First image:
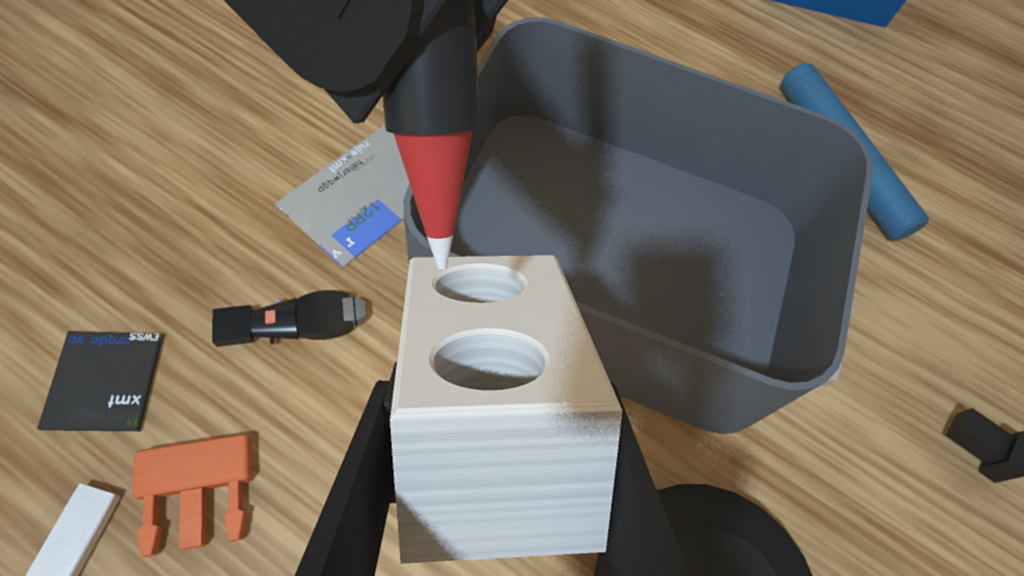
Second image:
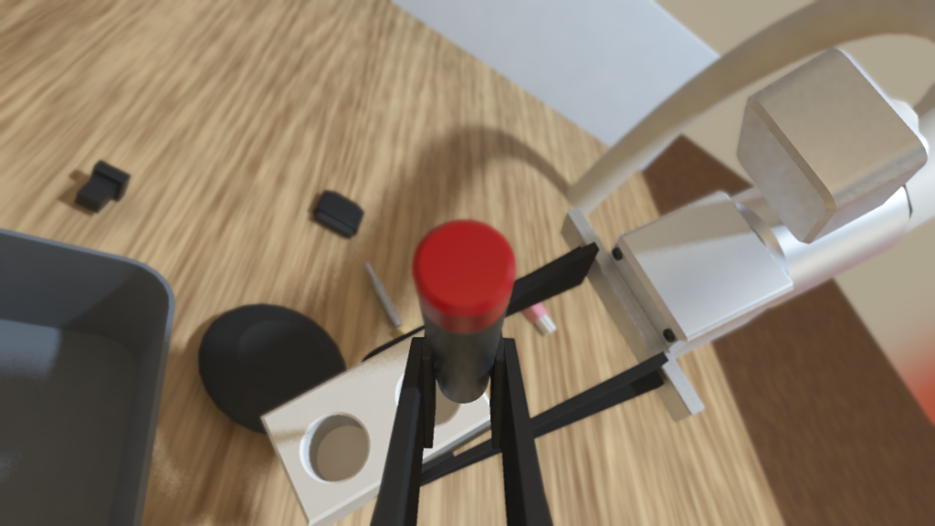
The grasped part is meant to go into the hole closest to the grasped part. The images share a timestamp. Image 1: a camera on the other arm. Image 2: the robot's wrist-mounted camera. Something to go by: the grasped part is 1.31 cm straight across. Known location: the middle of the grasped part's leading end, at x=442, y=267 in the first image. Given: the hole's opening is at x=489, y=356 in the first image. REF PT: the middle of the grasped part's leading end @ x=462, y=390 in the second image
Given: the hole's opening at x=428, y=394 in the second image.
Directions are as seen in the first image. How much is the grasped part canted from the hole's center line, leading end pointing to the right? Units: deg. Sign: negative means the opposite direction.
2.4

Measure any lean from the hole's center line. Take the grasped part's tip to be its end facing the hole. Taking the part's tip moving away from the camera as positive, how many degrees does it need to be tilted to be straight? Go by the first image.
3.0°

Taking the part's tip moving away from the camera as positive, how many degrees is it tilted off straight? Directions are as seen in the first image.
-3.0°

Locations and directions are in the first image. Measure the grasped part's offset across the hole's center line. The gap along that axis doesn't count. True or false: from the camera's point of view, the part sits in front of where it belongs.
True

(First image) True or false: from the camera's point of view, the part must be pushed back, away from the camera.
True
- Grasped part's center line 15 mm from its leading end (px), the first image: x=435, y=169
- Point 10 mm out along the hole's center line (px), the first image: x=489, y=306
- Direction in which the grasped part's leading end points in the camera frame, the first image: [0.02, 0.92, 0.39]
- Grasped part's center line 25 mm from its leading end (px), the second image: x=463, y=374
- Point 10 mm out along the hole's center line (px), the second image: x=428, y=387
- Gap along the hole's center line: 2.03 cm
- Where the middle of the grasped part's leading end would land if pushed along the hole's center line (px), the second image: x=461, y=404
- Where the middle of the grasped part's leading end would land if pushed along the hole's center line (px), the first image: x=445, y=380

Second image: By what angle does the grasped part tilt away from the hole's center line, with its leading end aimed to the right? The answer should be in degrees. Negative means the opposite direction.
1.5

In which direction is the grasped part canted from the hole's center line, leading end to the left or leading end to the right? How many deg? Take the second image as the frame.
1.5 degrees right
